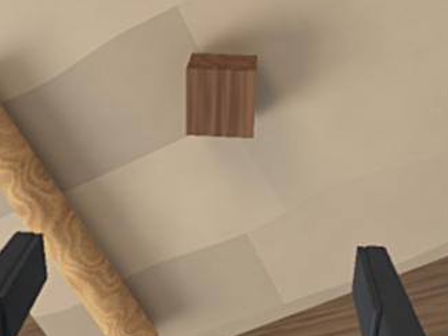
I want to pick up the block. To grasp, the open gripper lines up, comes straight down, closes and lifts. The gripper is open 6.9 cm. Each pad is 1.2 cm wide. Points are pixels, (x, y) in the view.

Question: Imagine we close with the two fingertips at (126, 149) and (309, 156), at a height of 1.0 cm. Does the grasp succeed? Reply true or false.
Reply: false
